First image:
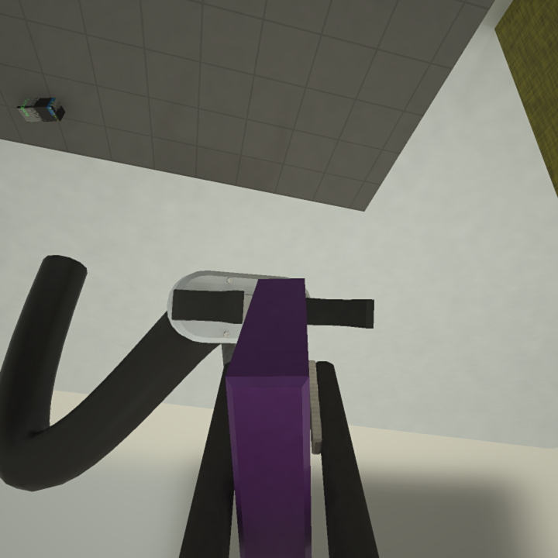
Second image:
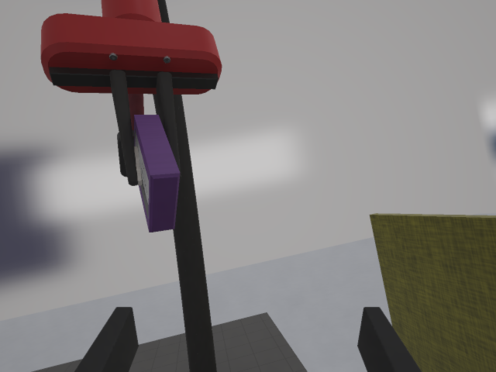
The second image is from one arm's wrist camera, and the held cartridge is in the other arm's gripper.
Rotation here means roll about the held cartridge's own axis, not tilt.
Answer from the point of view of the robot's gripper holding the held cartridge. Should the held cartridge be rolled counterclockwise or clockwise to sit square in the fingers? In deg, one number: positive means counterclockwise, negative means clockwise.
-2
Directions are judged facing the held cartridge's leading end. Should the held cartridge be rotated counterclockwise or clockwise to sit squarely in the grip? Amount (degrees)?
counterclockwise, 2 degrees
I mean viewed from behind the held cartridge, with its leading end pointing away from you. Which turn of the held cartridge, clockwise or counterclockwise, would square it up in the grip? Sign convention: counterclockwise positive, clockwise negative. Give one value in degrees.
-2
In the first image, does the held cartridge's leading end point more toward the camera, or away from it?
away
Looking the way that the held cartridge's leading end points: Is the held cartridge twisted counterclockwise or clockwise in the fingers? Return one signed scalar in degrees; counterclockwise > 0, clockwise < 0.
2
